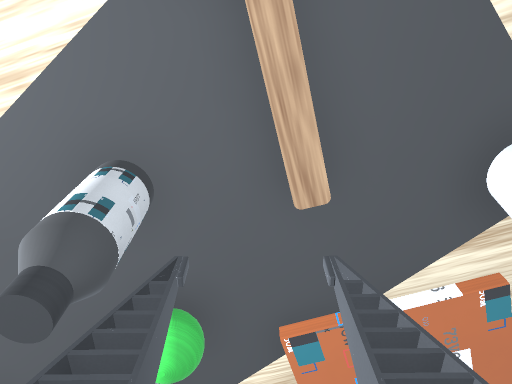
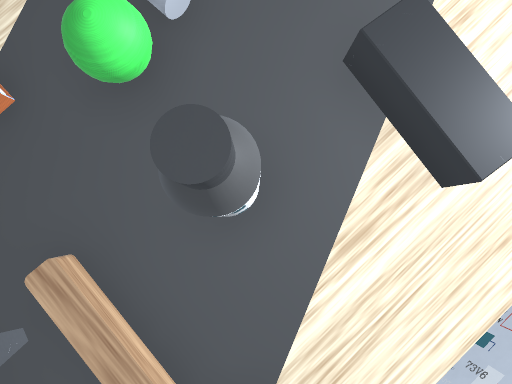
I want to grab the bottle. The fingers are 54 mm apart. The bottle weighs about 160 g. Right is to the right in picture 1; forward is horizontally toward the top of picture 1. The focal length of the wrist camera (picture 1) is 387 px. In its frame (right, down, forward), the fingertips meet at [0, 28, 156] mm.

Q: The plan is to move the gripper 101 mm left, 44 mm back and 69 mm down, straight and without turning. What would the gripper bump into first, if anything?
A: The bottle

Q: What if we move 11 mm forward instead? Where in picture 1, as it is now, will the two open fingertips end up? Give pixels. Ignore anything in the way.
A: [186, 236] and [324, 235]

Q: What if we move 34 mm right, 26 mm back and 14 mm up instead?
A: [274, 334] and [410, 334]

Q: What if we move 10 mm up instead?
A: [185, 275] and [326, 274]

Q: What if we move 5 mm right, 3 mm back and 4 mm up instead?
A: [199, 271] and [335, 271]

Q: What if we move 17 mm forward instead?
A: [185, 223] and [326, 222]

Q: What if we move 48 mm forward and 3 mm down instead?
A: [180, 144] and [331, 144]

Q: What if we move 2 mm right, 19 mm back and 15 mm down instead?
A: [200, 277] and [318, 276]

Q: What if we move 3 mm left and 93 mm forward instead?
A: [158, 3] and [335, 2]
